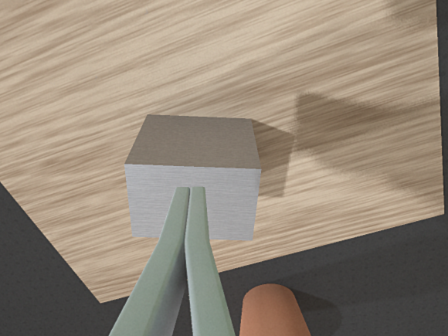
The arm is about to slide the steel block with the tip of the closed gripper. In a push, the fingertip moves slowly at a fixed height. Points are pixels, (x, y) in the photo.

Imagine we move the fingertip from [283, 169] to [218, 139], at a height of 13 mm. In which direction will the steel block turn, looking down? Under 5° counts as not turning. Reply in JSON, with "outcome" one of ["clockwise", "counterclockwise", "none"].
{"outcome": "counterclockwise"}
